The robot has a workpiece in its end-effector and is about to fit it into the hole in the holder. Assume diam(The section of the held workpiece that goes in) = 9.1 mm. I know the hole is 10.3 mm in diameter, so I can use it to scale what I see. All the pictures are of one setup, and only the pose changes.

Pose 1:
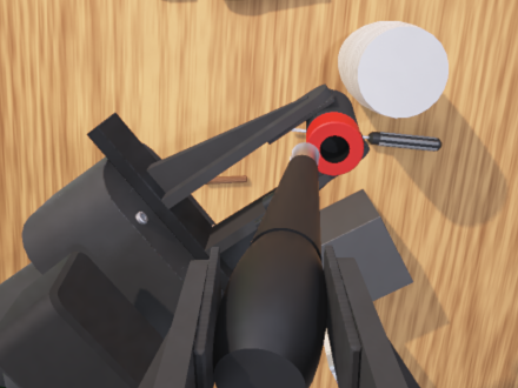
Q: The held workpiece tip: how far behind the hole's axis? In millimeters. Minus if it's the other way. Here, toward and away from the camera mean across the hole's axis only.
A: -2.6
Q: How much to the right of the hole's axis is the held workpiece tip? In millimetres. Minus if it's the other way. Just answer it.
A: -9.7
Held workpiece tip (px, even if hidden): [305, 154]
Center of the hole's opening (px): [334, 149]

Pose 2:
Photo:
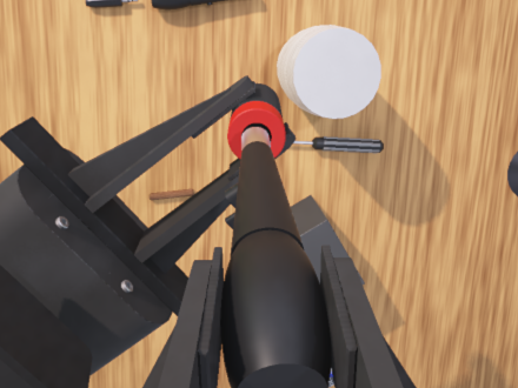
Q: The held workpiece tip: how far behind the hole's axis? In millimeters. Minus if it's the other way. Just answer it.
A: -2.3
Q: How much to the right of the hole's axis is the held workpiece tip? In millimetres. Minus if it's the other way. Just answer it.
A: -0.4
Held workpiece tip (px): [255, 138]
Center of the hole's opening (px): [256, 137]

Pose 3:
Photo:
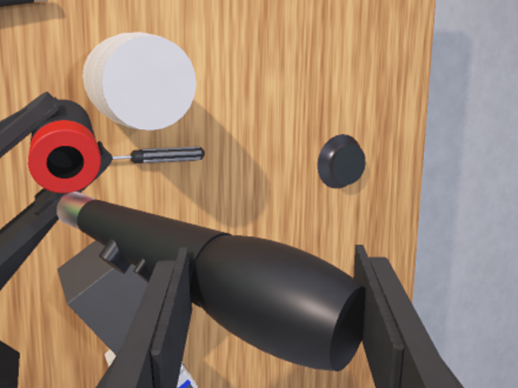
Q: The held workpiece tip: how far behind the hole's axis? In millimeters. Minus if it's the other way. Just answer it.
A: 9.6
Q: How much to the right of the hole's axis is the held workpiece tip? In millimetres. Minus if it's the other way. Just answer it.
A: 0.5
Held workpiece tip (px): [71, 207]
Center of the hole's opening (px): [65, 162]

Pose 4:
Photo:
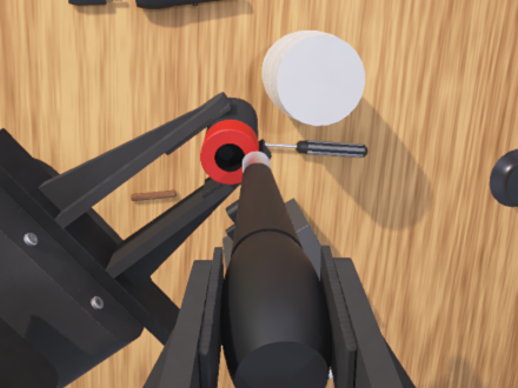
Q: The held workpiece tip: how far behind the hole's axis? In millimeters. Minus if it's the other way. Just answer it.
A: 0.0
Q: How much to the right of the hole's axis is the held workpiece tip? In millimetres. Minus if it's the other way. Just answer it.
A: 8.7
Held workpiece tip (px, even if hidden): [255, 163]
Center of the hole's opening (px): [229, 157]

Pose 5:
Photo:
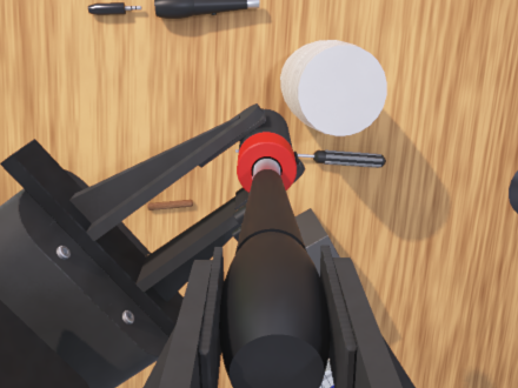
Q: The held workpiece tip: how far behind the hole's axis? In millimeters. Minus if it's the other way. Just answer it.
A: 0.0
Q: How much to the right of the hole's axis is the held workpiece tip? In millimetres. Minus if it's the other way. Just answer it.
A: 0.0
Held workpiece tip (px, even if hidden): [266, 171]
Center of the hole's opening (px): [266, 170]

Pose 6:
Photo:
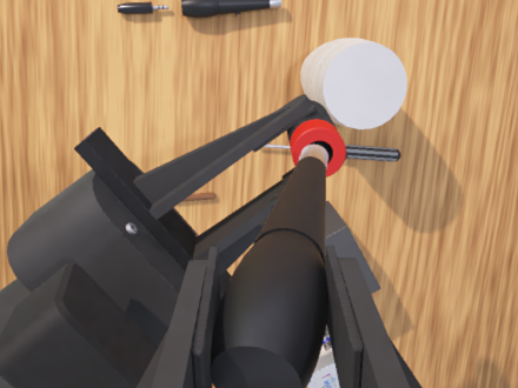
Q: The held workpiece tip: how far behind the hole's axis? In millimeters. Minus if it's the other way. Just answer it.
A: -6.9
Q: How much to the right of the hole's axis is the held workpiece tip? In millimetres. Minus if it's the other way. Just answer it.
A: -1.8
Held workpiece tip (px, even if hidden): [314, 156]
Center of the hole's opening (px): [319, 153]

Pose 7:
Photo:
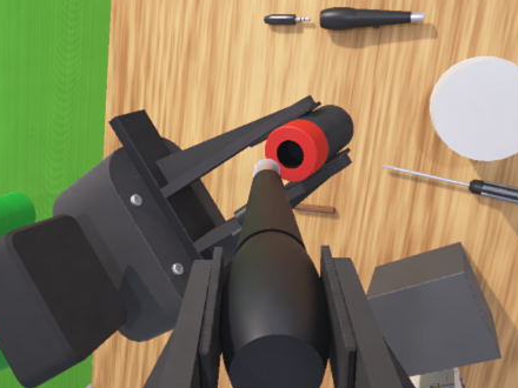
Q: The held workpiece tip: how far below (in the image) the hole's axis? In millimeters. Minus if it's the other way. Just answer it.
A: 3.3
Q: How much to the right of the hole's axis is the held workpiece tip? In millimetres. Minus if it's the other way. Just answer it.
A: -3.7
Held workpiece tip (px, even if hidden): [266, 171]
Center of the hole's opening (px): [290, 154]

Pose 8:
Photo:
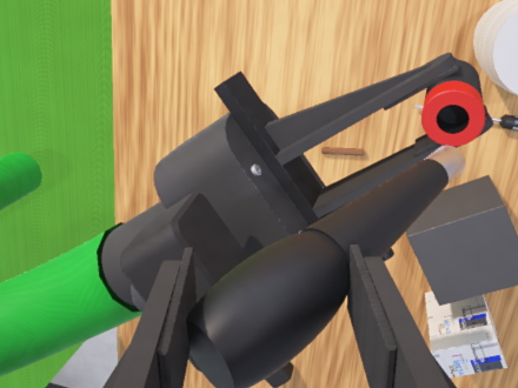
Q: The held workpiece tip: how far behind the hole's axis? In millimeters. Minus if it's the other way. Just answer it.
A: 2.2
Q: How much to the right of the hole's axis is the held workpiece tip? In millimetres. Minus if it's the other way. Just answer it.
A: -0.1
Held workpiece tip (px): [451, 159]
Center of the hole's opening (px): [452, 119]
